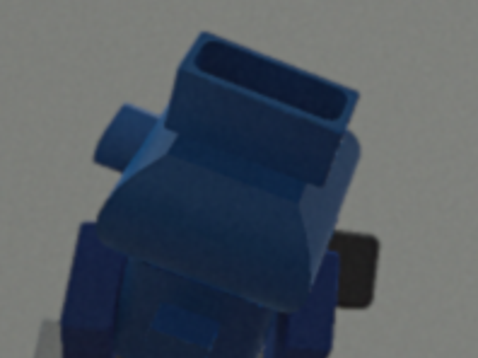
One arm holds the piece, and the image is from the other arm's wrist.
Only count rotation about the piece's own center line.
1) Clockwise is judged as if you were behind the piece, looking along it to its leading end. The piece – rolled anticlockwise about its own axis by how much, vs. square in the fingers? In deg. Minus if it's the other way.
14
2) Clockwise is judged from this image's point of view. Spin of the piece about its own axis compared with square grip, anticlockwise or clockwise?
Clockwise
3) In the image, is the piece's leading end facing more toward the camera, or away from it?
Toward
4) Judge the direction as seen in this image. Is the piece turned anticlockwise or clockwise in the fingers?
Clockwise
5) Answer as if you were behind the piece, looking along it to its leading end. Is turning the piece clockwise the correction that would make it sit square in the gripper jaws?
Yes
